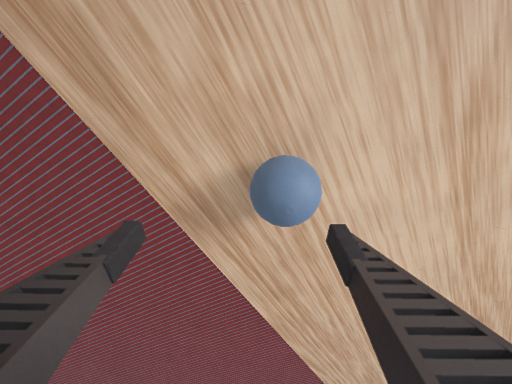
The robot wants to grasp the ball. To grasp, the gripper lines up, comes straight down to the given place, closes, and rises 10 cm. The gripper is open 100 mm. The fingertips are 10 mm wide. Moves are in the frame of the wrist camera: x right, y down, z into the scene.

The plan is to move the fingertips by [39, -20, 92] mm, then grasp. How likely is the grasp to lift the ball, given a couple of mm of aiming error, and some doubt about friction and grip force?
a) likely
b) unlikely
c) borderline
a

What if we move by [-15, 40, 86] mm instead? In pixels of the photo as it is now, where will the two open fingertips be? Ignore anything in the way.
[177, 254] and [280, 255]

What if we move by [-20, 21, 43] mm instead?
[148, 246] and [280, 248]

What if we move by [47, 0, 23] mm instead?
[234, 223] and [385, 225]

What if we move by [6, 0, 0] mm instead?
[154, 230] and [337, 232]

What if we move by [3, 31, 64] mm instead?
[189, 252] and [305, 254]

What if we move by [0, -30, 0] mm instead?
[144, 174] and [327, 177]

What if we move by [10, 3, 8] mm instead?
[168, 232] and [339, 235]
